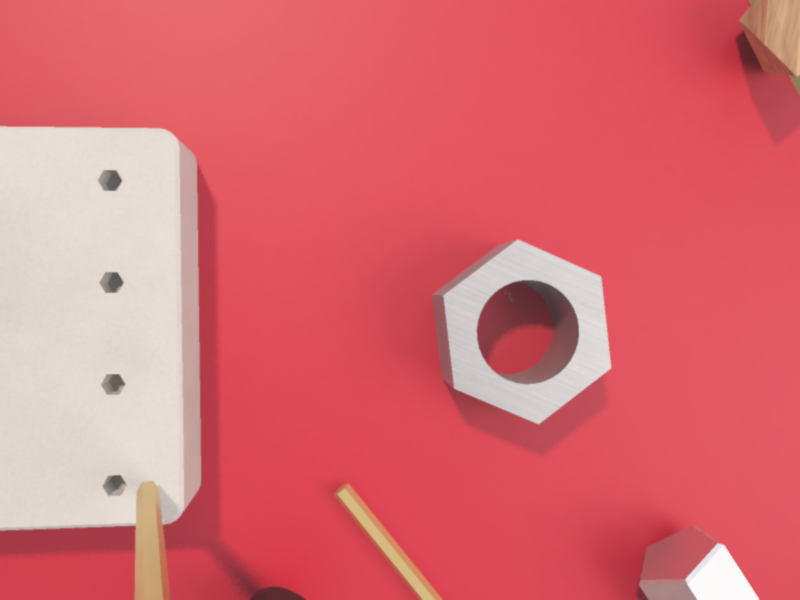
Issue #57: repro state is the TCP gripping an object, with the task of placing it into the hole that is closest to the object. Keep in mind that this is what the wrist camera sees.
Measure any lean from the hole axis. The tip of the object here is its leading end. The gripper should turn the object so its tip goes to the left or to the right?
So the tip goes to the right.

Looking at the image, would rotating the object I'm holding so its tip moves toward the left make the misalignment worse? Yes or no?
Yes

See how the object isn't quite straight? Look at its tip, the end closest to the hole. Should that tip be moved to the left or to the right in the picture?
Right

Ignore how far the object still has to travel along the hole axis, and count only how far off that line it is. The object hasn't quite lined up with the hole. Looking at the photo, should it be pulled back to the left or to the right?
It should be pulled back to the left.
